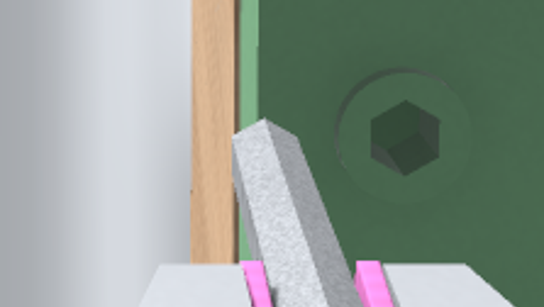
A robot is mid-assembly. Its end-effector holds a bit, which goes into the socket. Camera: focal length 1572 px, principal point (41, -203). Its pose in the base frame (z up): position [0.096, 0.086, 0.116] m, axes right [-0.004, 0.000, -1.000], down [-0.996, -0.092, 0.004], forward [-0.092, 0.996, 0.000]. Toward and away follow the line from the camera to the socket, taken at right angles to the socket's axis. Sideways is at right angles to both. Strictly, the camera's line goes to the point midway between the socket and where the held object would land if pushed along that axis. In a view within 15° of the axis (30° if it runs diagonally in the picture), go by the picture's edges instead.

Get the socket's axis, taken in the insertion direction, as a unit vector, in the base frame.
[0.00, 1.00, 0.00]

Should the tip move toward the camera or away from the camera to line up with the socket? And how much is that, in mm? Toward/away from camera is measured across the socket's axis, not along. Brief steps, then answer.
Tip at (263, 153), socket at (405, 138)
Gap along the axis ≈ 6.5 mm
Pushed straight in, it lands at (252, 127)
Its miss has a component of 85.7 px toward the camera
Scale that way ≈ 12.02 px/mm
Offset = 85.7 / 12.02 = 7.1 mm
Answer: away, 7.1 mm

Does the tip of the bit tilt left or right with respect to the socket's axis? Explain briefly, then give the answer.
Tip at (263, 153)
20 mm back along its center line: (294, 251)
If it were straight, that would be at (307, 252)
The difference has a component of 10.9 px left
At about 15.55 px/mm, that's 10.9 / 15.55 = 0.7 mm
Its rear end leans asin(0.7 / 20) = 2° that way, so its tip points right
Answer: right

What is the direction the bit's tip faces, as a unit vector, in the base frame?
[0.00, 1.00, -0.04]

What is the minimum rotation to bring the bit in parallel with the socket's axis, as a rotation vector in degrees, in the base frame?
[2, 0, 0]

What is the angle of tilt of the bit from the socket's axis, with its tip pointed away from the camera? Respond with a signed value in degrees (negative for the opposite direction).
1

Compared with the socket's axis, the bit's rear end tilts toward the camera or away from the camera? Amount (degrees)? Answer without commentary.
toward, 1°

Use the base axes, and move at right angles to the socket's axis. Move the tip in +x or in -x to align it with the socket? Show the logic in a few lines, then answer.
Move right ≈ 10.2 mm, along [0.51, 0.00, -0.86]
Move away from the camera ≈ 7.1 mm, along [-0.86, 0.00, -0.51]
x: 10.2 × 0.51 + 7.1 × -0.86 = -0.9 mm
Answer: -x

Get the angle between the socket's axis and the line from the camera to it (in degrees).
22°

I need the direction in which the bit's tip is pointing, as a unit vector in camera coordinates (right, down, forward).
[0.04, -0.09, 0.99]
